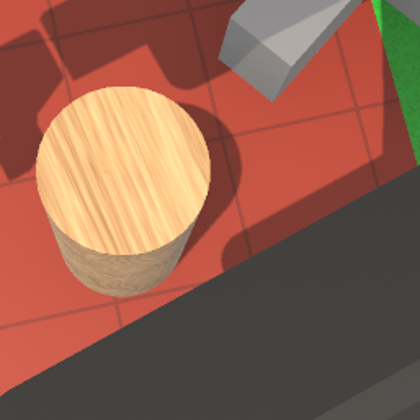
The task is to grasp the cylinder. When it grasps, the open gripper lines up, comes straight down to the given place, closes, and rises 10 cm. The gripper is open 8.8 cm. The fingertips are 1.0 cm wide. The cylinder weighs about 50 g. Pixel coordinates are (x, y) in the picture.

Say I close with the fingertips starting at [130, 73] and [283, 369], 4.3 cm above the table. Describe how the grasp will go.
A finger catches its edge, and pushes it aside.
